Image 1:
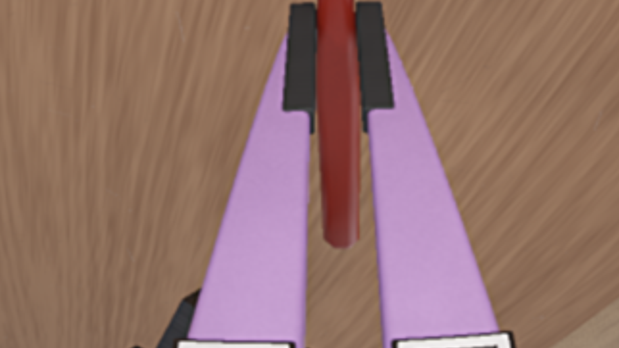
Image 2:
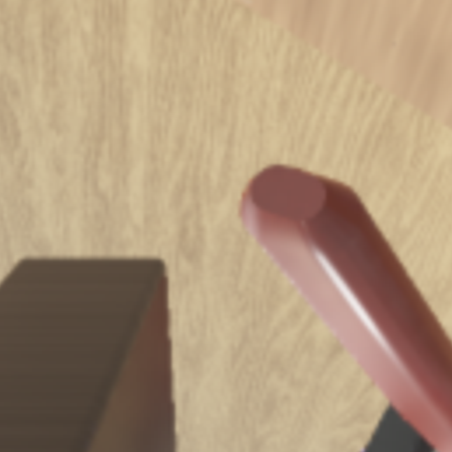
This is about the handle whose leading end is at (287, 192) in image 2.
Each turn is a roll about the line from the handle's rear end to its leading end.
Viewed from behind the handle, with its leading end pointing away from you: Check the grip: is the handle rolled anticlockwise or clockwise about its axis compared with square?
Clockwise

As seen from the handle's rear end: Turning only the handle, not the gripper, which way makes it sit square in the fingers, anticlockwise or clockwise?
Anticlockwise

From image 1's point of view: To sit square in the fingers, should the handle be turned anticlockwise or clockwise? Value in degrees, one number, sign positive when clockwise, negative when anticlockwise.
-6

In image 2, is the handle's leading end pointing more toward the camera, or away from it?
Toward
